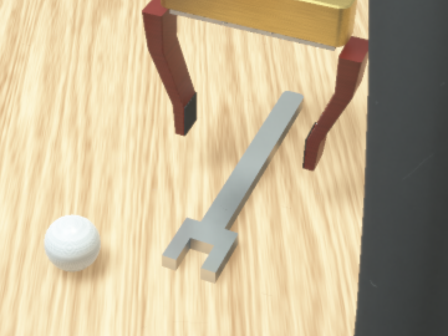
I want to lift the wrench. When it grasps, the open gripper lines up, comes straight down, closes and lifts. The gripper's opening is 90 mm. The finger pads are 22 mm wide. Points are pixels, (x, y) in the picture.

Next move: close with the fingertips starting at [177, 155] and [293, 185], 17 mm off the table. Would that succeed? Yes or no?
No
